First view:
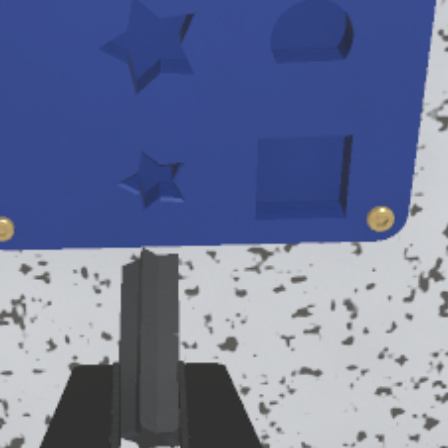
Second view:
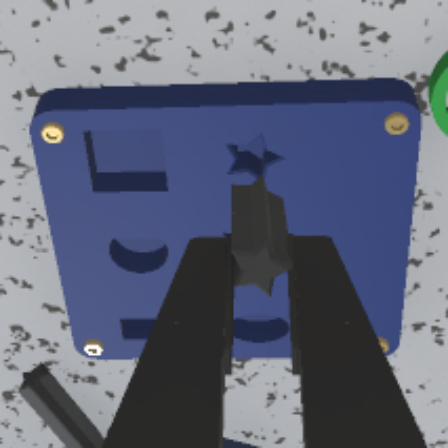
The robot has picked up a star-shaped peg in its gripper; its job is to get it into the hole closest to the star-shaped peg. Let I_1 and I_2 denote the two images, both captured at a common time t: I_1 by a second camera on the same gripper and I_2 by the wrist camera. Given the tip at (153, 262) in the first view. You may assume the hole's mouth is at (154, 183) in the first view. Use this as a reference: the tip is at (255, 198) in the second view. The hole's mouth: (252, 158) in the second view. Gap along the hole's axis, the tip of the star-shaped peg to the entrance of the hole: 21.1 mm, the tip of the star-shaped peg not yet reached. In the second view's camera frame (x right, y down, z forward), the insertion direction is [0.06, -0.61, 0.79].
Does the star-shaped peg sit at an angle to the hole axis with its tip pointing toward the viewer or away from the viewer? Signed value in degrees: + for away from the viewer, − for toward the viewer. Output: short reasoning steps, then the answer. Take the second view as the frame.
If it were straight, the star-shaped peg would be seen about 40° from end-on
It's seen about 19° from end-on
Its back end leans 40 - 19 = 21° toward the viewer, so its tip points away from the viewer
=> 21
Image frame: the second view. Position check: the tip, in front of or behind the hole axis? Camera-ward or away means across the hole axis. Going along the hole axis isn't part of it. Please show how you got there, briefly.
The second view: tip at (255, 198), hole at (252, 158)
The first view: tip at (153, 262), hole at (154, 183)
Let g be the gap along the axis, d the offset away from the second view's camera, and s the offset to the right in the second view
s ≈ 0.4 mm
In the second view it looks 8.1 mm out along the axis: 0.6 g + 0.8 d = 8.1
In the first view it looks 14.5 mm out along the axis: 0.45 g - 0.9 d - 0.02 s = 14.5
Solving: g = 21.0 mm, d = -5.6 mm
=> In front
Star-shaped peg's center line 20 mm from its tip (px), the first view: (152, 353)
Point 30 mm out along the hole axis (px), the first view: (155, 260)
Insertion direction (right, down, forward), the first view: [0.07, -0.53, 0.84]
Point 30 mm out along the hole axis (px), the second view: (253, 248)
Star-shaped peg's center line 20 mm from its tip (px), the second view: (257, 233)
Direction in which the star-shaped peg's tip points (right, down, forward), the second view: [0.06, -0.29, 0.95]
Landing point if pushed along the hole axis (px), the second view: (254, 138)
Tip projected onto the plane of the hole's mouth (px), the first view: (152, 209)
